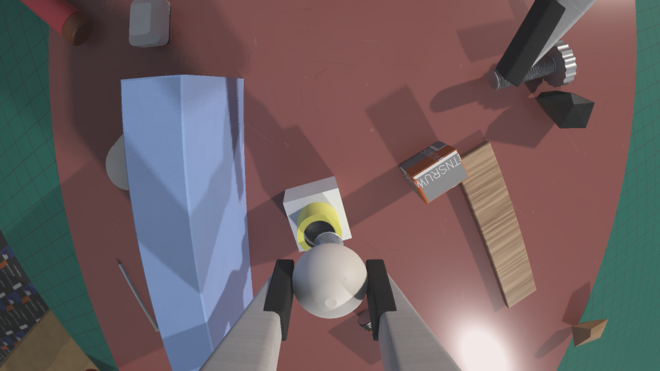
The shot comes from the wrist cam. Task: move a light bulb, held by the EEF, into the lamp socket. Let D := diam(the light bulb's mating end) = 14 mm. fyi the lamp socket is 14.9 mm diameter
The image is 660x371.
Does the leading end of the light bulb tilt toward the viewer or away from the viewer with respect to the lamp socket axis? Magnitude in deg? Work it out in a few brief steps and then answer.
Leading end at [328, 244]
30 mm back along its center line: [329, 279]
If it were straight, that would be at [333, 278]
The difference has a component of 0.1 px away from the viewer
At about 2.16 px/mm, that's 0.1 / 2.16 = 0.0 mm
Its rear end leans asin(0.0 / 30) = 0° that way
Final answer: 0°
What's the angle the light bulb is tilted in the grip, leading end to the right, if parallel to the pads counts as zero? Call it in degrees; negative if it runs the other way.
-1
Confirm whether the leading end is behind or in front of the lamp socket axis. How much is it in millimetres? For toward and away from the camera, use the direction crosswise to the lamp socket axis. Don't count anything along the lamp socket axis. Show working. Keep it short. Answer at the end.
Leading end at [328, 244], lamp socket at [319, 235]
Gap along the axis ≈ 2.5 mm
Pushed straight in, it lands at [328, 242]
Its miss has a component of 7.6 px away from the viewer
Scale that way ≈ 1.91 px/mm
Offset = 7.6 / 1.91 = 4.0 mm
Final answer: 4.0 mm behind
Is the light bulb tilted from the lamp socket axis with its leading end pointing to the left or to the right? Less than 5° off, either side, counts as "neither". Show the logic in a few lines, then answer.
Leading end at [328, 244]
30 mm back along its center line: [329, 279]
If it were straight, that would be at [333, 278]
The difference has a component of 3.7 px to the left
At about 2.59 px/mm, that's 3.7 / 2.59 = 1.4 mm
Its rear end leans asin(1.4 / 30) = 3° that way, so its leading end points to the right
Final answer: neither
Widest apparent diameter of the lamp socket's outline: 32 px
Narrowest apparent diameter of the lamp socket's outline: 29 px
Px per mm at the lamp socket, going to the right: 2.1
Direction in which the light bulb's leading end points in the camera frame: [-0.02, -0.29, 0.96]
